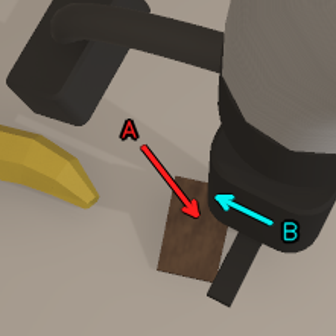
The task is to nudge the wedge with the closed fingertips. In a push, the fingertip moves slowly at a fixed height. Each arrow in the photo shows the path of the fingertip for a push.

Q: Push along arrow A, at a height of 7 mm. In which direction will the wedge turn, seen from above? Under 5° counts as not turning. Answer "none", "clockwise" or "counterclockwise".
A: clockwise
